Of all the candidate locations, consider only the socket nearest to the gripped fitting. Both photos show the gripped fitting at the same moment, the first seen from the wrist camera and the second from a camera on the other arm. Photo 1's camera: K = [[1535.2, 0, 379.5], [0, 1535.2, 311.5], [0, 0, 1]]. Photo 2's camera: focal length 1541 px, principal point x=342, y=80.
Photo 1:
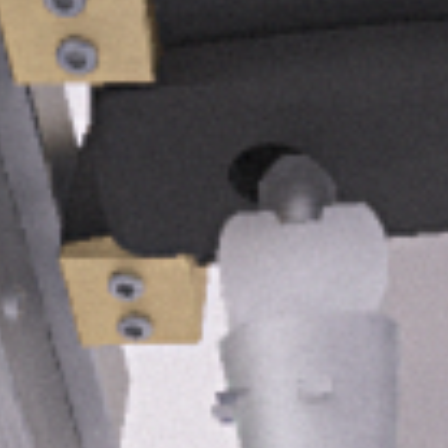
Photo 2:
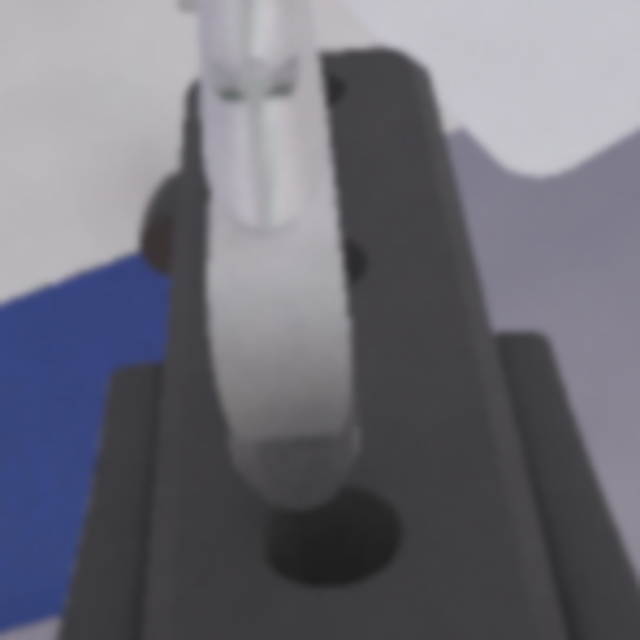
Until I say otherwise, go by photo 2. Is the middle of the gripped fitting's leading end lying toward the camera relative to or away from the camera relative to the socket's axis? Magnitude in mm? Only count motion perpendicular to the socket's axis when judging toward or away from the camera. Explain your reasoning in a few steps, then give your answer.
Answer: Photo 2: leading end at x=299, y=480, socket at x=331, y=534
Photo 1: leading end at x=295, y=172, socket at x=269, y=174
Let g be the gap along the axis, d the offset away from photo 2's camera, and s the offset to the right in photo 2
s ≈ -1.9 mm
In photo 2 it looks 3.8 mm out along the axis: 0.73 g + 0.68 d + 0.01 s = 3.8
In photo 1 it looks 3.1 mm across the axis (right is positive): 1.0 d + 0.05 s = 3.1
Solving: g = 2.3 mm, d = 3.2 mm
Answer: Away, 3.2 mm
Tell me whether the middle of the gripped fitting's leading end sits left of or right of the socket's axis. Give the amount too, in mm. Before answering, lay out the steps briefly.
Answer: Leading end at x=299, y=480, socket at x=331, y=534
Gap along the axis ≈ 2.2 mm
Pushed straight in, it lands at x=301, y=505
Its miss has a component of 27.0 px left
Scale that way ≈ 14.38 px/mm
Offset = 27.0 / 14.38 = 1.9 mm
Answer: Left, 1.9 mm
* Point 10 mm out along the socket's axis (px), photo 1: x=273, y=230
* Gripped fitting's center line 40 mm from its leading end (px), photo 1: x=319, y=431
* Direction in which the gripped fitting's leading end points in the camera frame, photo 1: [-0.10, -0.72, 0.68]
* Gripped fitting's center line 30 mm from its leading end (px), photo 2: x=262, y=97
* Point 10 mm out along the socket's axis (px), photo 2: x=321, y=418
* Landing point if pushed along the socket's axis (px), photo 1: x=293, y=160
